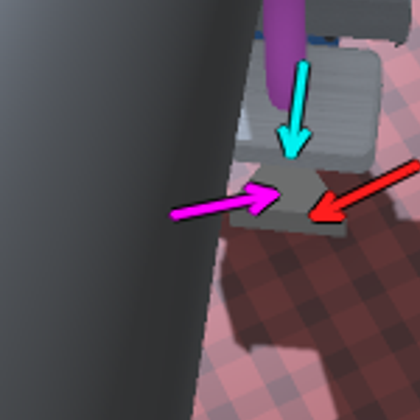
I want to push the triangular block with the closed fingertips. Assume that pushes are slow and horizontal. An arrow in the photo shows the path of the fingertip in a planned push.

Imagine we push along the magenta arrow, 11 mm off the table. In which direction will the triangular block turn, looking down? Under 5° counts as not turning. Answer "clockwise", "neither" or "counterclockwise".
counterclockwise
